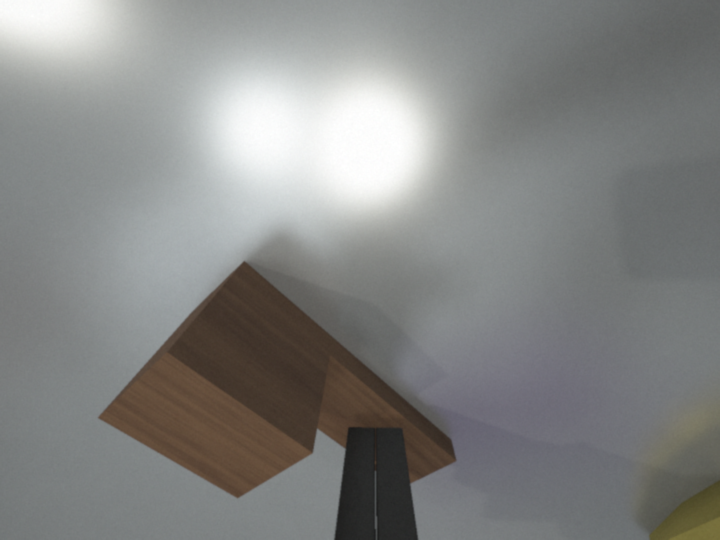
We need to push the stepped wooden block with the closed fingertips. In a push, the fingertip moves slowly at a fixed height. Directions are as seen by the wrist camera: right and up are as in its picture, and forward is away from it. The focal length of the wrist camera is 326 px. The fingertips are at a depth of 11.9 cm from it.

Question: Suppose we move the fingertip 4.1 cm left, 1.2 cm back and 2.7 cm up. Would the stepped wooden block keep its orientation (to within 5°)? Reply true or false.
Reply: false
